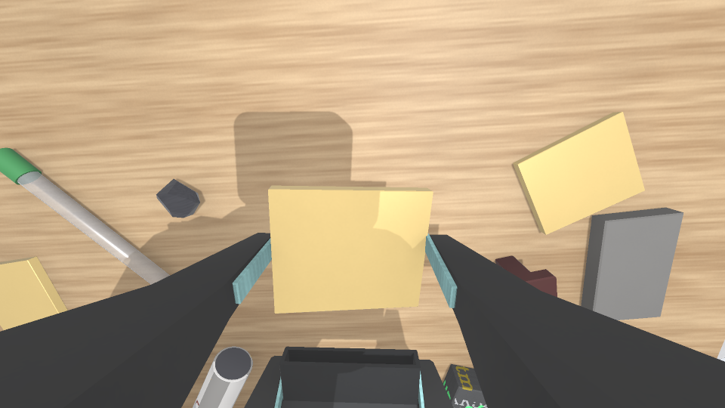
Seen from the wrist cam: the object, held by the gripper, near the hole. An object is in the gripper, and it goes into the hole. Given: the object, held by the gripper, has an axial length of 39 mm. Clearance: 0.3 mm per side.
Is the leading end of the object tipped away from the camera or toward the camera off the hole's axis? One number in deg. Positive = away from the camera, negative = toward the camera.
+1
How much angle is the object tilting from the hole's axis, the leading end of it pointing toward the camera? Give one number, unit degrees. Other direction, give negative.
-1
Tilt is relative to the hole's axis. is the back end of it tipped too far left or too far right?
right
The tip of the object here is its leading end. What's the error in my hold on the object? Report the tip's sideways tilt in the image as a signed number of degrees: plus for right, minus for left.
-3°
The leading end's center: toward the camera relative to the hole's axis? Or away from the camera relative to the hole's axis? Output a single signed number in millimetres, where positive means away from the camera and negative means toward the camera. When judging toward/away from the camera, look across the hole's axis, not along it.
-2.3
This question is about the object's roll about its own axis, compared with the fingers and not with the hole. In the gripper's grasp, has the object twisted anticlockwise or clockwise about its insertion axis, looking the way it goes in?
Anticlockwise
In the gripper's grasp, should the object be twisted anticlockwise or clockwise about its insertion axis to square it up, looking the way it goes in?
Clockwise
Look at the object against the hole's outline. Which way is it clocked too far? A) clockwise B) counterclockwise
B
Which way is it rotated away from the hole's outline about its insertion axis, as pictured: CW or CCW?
CCW
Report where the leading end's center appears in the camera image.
[348, 305]
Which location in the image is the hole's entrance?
[349, 356]
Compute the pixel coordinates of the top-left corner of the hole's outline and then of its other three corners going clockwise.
[288, 349], [413, 352], [416, 364], [284, 361]
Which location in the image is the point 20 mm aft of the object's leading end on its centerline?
[350, 249]
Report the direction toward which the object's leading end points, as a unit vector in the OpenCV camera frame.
[-0.05, 0.95, 0.30]
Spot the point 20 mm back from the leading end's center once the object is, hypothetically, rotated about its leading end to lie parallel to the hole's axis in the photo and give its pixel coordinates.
[347, 248]
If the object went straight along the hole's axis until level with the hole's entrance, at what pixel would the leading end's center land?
[349, 362]
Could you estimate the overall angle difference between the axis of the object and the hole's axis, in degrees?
3
